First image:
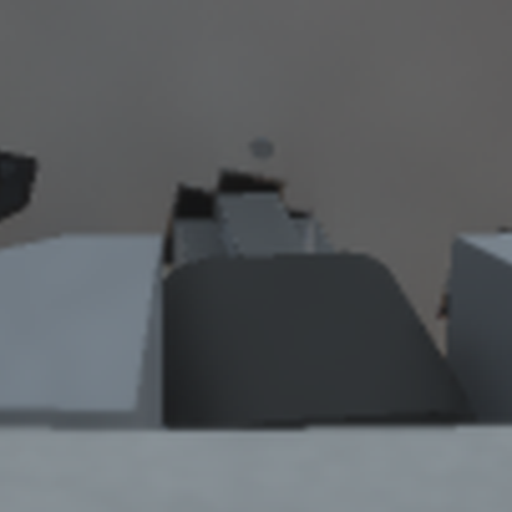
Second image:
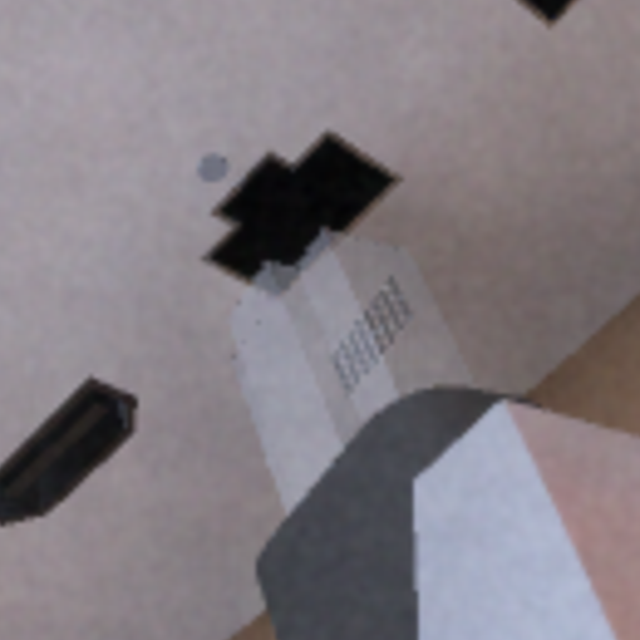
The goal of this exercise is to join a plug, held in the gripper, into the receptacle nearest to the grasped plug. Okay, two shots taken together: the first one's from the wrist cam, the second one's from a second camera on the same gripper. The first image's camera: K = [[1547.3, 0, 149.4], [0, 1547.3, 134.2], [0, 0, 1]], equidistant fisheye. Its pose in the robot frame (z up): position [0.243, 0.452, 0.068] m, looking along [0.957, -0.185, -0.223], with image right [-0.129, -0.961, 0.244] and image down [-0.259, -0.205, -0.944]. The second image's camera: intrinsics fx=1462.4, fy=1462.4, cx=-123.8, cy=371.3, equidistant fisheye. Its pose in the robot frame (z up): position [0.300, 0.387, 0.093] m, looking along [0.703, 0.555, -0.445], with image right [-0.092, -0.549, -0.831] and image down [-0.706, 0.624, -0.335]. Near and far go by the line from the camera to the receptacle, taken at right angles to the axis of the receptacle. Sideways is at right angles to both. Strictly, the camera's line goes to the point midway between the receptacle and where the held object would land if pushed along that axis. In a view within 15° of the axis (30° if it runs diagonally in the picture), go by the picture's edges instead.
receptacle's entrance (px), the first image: (236, 238)
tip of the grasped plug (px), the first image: (244, 255)
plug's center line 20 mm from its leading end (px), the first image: (286, 358)
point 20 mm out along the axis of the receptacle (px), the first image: (284, 322)
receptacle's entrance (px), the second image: (302, 218)
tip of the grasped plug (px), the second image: (317, 302)
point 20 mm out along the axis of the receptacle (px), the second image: (403, 442)
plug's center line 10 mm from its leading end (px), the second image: (369, 424)
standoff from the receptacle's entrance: 8 mm
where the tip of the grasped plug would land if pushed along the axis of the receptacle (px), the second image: (281, 223)
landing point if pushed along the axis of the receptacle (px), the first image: (228, 225)
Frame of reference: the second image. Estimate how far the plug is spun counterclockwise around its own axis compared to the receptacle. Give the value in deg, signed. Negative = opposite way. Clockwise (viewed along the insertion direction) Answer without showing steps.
14
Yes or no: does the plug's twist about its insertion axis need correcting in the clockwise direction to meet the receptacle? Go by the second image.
Yes
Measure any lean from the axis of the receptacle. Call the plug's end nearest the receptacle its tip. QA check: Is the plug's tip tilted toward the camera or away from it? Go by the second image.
The tip is tilted 3° toward the camera.
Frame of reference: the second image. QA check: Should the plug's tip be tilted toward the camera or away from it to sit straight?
The tip should be tilted 3° away from the camera.
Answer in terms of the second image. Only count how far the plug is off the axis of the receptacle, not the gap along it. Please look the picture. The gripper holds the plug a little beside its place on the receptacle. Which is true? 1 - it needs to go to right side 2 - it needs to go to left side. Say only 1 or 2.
1
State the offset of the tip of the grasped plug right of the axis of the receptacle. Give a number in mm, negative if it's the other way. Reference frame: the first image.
0
